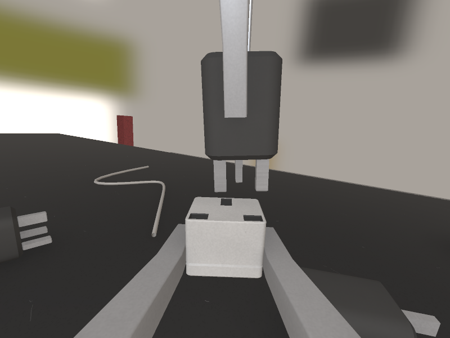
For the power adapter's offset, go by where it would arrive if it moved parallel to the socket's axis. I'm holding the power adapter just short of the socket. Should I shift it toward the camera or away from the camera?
I should shift it toward the camera.
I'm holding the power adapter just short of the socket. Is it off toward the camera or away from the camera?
It's off away from the camera.
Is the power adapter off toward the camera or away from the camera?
away from the camera
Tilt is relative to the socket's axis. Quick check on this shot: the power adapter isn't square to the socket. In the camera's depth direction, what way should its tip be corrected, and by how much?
Toward the camera, 3°
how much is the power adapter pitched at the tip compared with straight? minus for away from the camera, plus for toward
-3°
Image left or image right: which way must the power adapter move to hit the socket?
Image left
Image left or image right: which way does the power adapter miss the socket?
Image right
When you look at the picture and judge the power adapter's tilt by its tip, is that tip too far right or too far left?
The tip is too far right.
